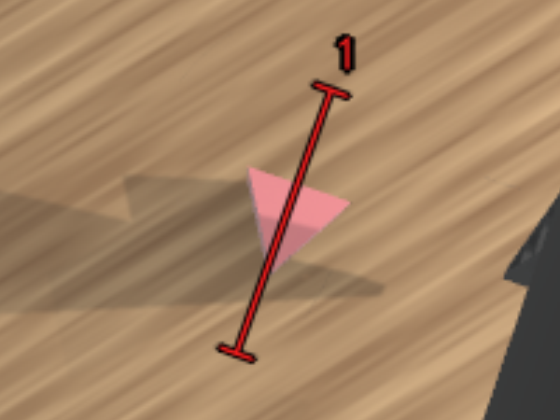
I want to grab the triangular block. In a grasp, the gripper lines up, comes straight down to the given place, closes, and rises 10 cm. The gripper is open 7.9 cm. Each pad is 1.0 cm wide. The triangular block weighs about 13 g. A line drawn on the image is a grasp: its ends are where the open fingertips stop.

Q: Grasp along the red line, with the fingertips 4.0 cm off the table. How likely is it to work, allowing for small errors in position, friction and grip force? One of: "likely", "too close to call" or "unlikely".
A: unlikely
